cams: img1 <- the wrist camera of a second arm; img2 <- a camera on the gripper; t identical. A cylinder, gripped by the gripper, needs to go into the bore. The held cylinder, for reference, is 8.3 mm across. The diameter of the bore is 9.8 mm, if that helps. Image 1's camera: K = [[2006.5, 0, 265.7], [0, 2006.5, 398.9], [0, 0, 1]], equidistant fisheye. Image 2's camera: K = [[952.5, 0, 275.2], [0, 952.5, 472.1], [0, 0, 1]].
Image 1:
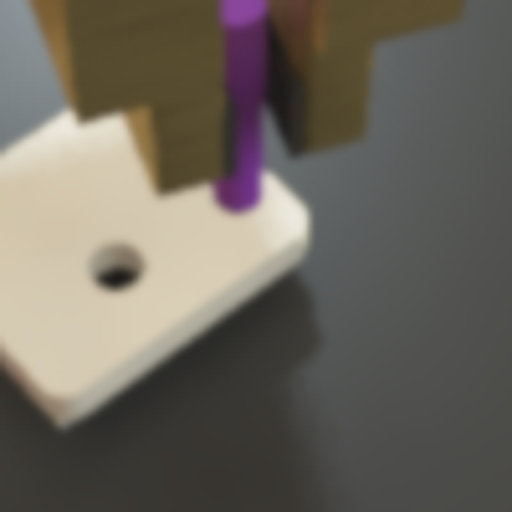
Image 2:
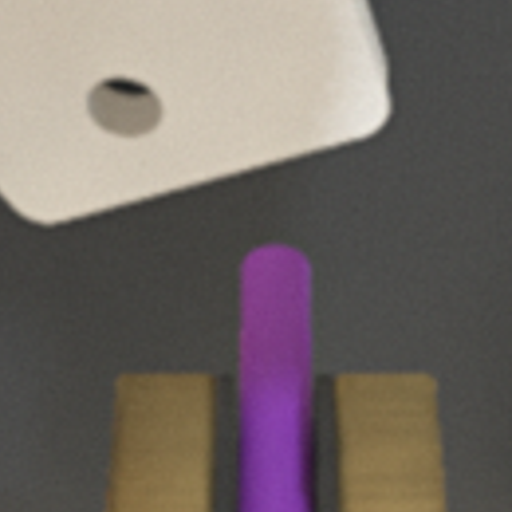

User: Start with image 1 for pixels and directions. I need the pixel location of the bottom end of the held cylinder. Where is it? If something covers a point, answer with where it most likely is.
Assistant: (237, 192)
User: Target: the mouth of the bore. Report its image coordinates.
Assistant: (116, 266)
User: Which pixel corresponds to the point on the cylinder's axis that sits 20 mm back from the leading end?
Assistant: (237, 117)
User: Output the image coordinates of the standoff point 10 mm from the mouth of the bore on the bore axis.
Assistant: (112, 233)
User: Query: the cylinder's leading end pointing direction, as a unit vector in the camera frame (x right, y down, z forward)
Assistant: [-0.01, 0.48, 0.88]
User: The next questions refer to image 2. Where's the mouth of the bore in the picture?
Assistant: (124, 108)
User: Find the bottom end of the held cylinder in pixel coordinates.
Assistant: (275, 268)
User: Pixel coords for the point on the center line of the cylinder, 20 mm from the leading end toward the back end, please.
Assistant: (275, 406)
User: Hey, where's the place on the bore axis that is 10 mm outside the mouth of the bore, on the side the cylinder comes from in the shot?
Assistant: (118, 166)
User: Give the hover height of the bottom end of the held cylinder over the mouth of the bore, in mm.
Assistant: 20.7
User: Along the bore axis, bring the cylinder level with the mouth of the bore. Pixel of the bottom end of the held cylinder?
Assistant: (275, 145)
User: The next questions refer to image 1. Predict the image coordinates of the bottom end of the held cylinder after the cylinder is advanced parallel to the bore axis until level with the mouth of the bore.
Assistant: (237, 263)
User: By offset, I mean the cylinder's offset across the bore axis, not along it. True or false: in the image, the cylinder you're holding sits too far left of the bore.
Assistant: False
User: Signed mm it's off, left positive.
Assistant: -20.3 mm
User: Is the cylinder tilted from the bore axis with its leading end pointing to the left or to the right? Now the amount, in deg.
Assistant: 0 degrees
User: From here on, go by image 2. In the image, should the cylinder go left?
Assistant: Yes
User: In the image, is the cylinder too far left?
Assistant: No
